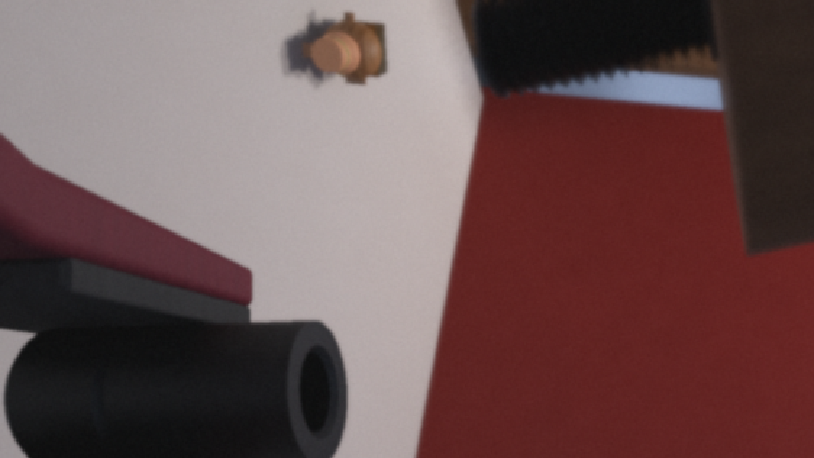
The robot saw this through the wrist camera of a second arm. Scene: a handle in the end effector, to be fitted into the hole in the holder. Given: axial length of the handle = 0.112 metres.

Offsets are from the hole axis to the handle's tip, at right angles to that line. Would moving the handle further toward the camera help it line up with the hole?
No
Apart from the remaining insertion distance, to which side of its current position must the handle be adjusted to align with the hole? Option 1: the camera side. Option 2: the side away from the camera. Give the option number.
2
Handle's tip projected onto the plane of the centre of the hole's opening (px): (137, 59)
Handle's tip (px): (487, 49)
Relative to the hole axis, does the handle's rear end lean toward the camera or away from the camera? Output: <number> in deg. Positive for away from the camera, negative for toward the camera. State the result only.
-3.6
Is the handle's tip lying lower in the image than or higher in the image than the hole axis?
Higher
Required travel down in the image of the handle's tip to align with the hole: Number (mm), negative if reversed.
24.4
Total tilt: 7.8°
